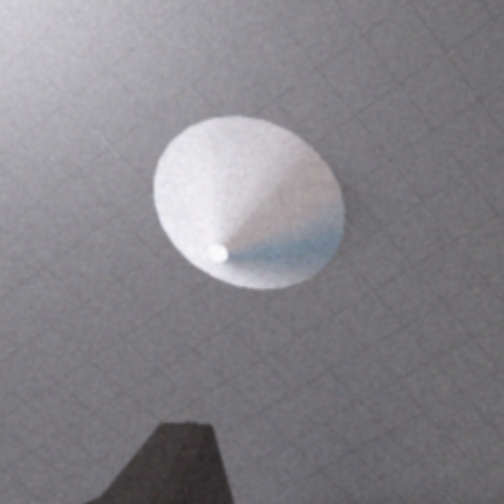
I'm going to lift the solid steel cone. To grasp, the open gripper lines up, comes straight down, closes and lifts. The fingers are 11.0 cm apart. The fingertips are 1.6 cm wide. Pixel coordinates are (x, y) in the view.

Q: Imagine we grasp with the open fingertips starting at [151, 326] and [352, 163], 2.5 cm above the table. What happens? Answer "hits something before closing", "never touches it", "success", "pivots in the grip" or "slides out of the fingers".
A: slides out of the fingers
